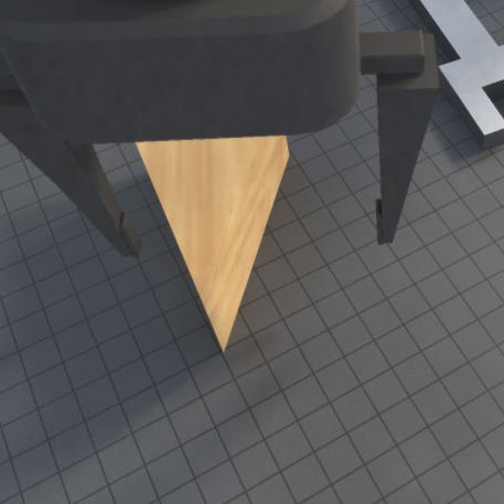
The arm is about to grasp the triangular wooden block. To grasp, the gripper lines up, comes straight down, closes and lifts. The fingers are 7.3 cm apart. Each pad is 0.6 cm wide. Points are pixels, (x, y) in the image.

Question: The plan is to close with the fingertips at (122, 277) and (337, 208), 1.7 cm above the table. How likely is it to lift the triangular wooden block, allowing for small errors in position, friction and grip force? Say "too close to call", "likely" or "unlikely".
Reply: likely
